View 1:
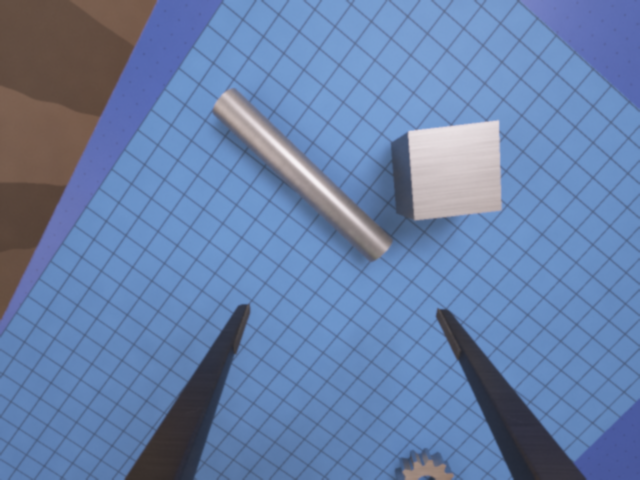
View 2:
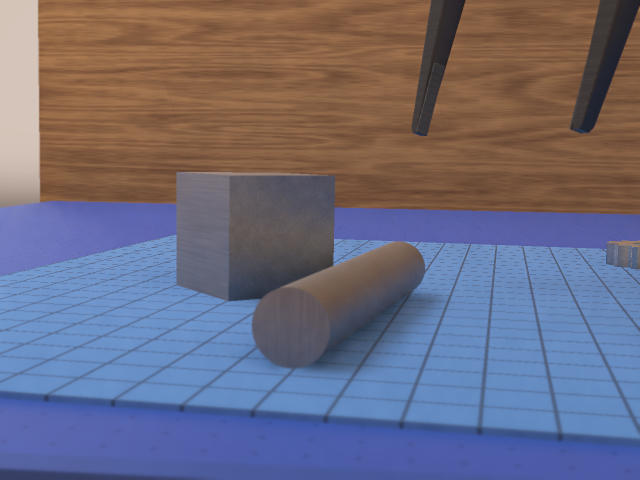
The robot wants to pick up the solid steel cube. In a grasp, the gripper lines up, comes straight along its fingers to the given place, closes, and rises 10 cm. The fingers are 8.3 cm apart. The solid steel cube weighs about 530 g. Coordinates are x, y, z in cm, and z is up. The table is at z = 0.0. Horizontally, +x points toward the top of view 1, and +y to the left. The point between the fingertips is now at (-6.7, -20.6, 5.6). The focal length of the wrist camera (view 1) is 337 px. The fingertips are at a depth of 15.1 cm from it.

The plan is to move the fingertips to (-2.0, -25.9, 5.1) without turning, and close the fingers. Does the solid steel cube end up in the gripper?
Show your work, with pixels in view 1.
Open fingertips: (369, 201) and (559, 205)
Their height above the table: 5.1 cm
Way in: clear.
Between the pads: nothing. They close 1.0 cm short of it.
Answer: No.
